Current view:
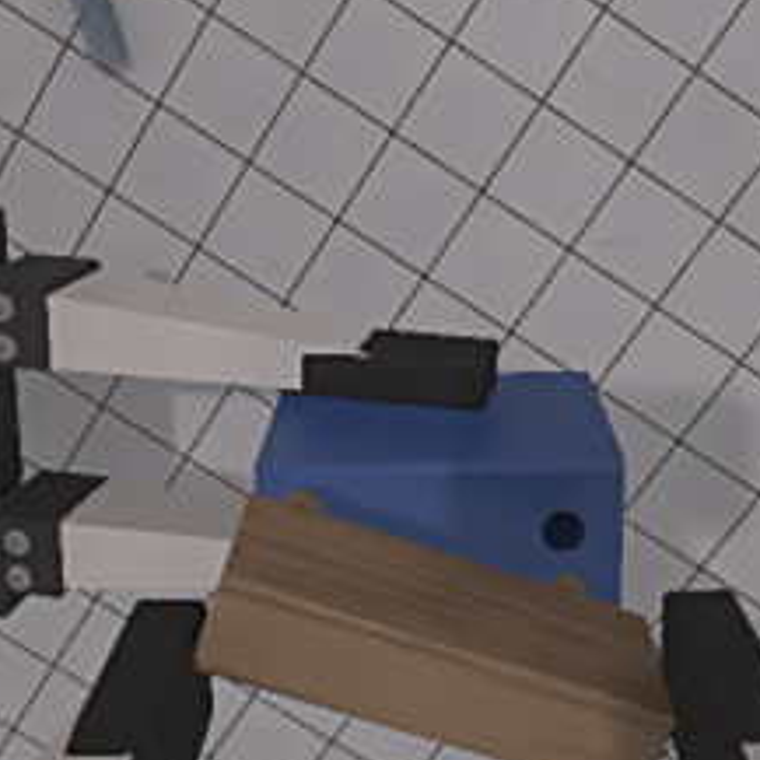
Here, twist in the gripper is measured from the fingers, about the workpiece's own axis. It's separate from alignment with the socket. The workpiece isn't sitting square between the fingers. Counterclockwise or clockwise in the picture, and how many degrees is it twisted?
Clockwise, 20°
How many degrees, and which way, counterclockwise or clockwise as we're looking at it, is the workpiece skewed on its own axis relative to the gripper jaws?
20 degrees clockwise
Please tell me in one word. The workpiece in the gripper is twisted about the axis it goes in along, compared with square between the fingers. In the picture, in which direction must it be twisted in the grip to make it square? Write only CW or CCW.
CCW
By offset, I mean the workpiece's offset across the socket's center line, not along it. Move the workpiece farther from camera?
Yes
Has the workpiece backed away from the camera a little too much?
No
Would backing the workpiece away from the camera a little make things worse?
No
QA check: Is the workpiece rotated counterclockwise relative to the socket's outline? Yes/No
No
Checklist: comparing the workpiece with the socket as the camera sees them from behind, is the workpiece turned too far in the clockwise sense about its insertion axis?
Yes
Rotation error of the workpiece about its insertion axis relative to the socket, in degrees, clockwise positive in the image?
+20
